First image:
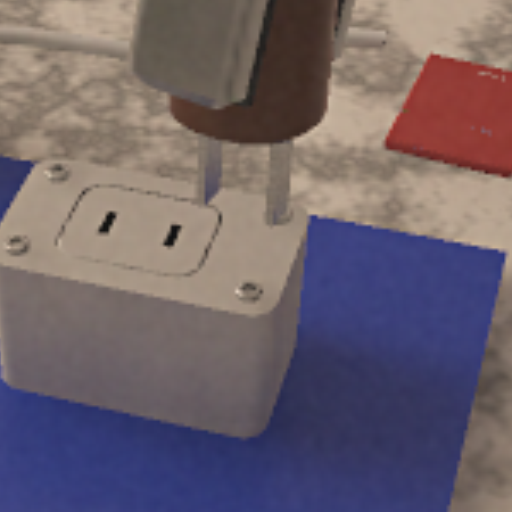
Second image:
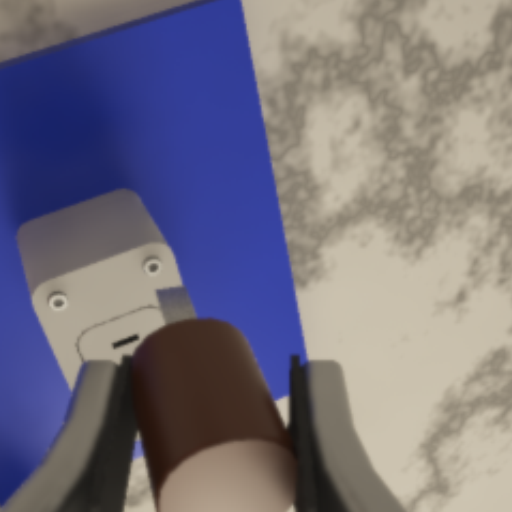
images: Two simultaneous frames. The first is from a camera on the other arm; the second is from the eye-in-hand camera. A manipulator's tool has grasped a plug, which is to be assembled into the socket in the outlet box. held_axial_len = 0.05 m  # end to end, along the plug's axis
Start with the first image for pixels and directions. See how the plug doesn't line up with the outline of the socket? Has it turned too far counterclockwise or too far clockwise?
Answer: clockwise

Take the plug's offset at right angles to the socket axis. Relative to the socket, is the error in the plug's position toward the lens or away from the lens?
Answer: Toward the lens

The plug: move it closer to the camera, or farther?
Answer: Farther

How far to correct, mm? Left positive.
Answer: 18.1 mm

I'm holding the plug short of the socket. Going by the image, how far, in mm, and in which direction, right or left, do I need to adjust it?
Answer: 18.1 mm, left

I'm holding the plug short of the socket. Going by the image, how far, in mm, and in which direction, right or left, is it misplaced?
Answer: 18.1 mm, right

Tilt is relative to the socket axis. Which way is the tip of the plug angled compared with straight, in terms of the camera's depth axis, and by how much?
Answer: Toward the camera, 6°

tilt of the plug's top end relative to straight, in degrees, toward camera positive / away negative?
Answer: -6°
